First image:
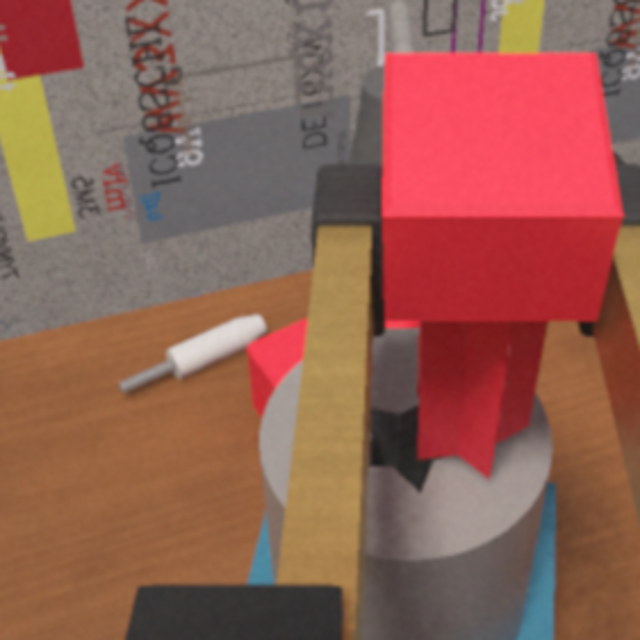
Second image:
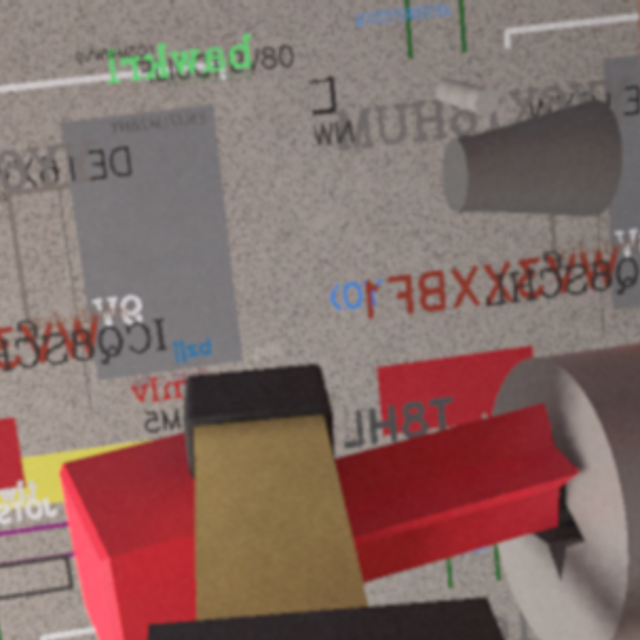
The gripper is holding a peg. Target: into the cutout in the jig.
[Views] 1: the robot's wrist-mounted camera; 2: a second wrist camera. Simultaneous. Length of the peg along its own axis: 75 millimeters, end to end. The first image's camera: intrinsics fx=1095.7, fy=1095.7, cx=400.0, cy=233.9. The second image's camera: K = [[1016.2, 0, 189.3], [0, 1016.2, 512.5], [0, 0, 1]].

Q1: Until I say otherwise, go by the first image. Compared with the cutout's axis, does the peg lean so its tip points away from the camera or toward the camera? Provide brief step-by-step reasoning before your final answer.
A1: If it were straight, the peg would be seen about 39° from end-on
It's seen about 29° from end-on
Its back end leans 39 - 29 = 10° toward the camera, so its tip points away from the camera
=> Away

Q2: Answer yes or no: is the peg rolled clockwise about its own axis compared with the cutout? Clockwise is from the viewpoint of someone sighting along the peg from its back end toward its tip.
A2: No
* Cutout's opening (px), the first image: [407, 441]
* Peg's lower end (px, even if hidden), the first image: [467, 427]
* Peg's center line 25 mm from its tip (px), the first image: [474, 349]
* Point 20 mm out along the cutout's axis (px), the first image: [410, 363]
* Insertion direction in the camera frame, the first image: [-0.02, 0.76, 0.65]
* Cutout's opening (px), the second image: [552, 515]
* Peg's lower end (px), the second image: [541, 461]
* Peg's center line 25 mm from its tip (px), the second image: [401, 500]
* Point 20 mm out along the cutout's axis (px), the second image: [436, 533]
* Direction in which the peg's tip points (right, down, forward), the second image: [0.94, -0.25, 0.22]
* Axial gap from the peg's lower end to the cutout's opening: 2.7 mm
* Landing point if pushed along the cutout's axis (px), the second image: [557, 458]
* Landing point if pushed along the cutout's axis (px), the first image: [466, 437]

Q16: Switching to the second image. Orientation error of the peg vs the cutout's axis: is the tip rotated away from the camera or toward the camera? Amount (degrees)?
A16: Away, 8°

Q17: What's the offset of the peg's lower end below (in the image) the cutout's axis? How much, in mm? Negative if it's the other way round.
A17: -9.1

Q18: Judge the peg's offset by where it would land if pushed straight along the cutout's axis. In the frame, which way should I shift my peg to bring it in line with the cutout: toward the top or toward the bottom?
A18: bottom
